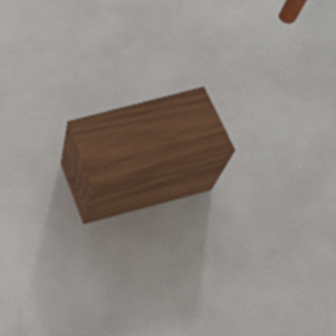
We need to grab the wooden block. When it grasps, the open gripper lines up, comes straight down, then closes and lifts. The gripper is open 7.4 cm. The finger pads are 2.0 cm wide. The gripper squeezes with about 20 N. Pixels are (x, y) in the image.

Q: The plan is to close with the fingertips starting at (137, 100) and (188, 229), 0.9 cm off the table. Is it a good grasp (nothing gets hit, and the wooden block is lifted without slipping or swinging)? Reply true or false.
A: true
